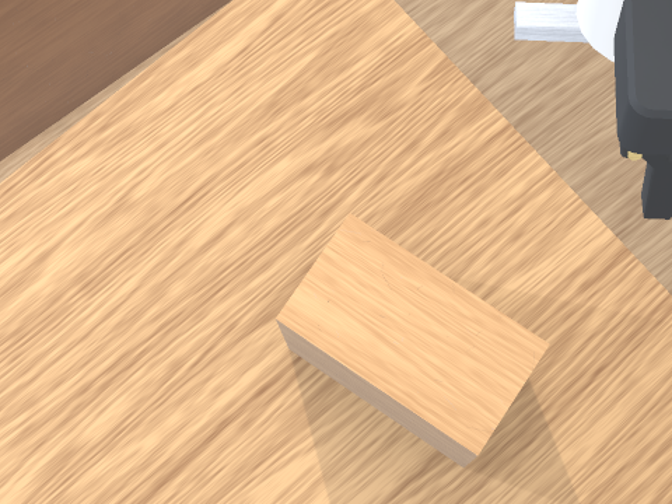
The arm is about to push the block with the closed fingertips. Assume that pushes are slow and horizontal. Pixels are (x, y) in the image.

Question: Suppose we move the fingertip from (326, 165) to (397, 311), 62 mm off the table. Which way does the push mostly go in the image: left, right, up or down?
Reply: down

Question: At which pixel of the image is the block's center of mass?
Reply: (409, 346)

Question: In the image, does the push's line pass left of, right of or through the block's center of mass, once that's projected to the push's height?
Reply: Through it

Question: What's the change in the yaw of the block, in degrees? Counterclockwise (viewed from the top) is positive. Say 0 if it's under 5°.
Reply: 0
